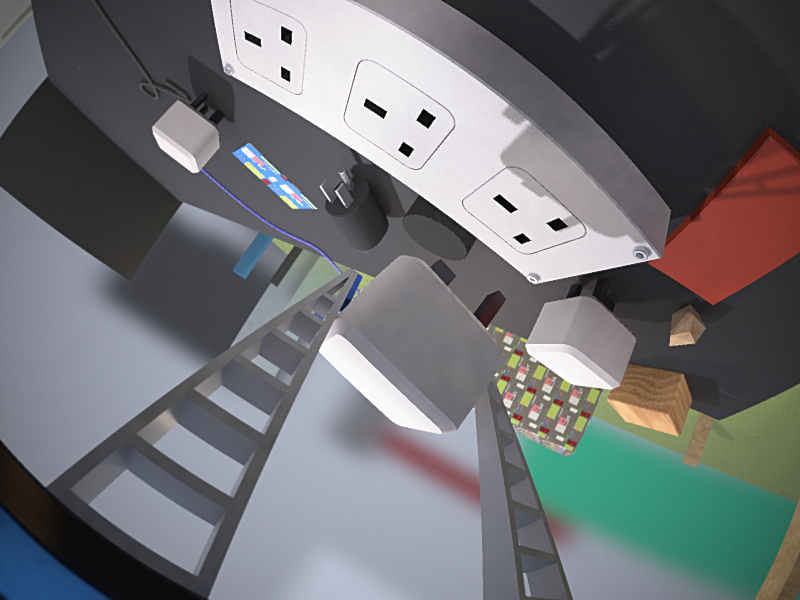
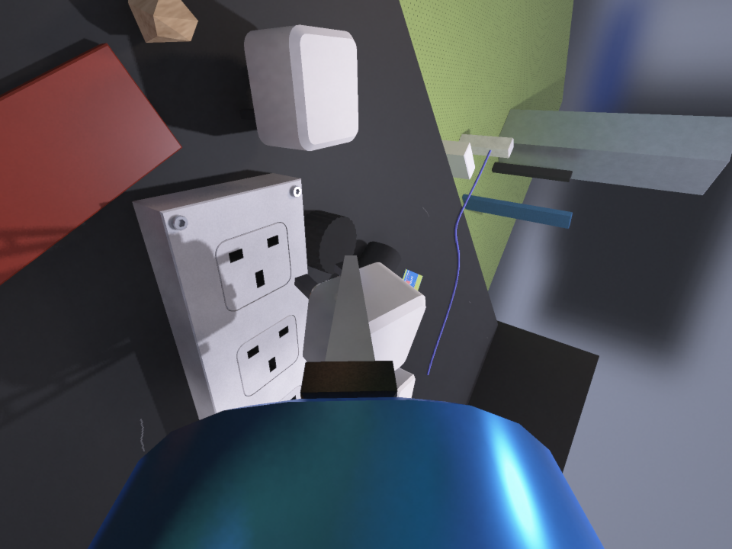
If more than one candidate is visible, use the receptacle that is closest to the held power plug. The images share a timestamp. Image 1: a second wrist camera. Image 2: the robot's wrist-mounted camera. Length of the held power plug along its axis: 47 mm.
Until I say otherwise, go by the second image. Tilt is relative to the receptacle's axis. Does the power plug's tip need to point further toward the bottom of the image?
Yes
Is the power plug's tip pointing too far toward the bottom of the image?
No
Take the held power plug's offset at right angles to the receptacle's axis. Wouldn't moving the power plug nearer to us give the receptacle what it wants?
Yes
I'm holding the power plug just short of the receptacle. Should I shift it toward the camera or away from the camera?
I should shift it toward the camera.
